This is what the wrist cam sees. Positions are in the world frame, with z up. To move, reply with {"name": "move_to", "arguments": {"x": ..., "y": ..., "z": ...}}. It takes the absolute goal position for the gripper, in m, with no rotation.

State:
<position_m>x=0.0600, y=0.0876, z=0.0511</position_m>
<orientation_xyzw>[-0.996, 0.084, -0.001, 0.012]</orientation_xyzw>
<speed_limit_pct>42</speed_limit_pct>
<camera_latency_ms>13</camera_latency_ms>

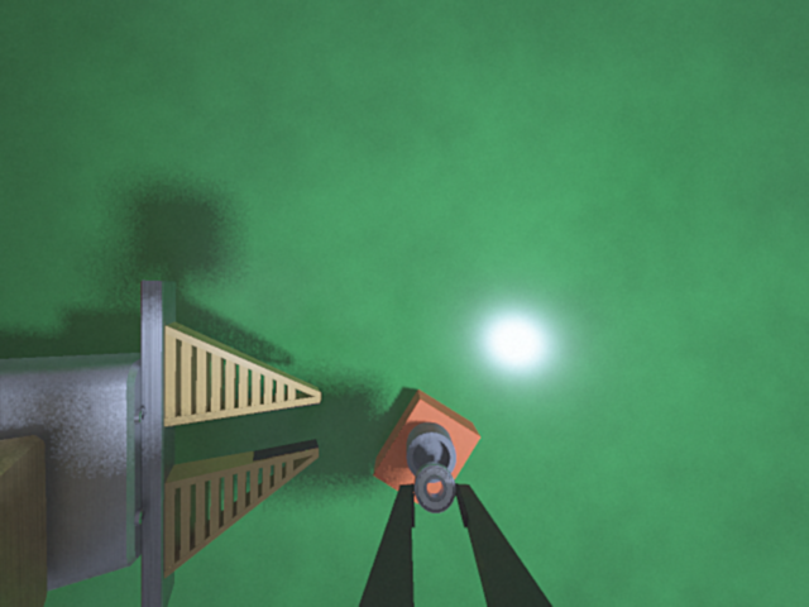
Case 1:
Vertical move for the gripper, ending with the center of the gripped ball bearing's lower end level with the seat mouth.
{"name": "move_to", "arguments": {"x": 0.0600, "y": 0.0876, "z": 0.0382}}
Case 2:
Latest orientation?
[-0.996, 0.084, -0.001, 0.012]
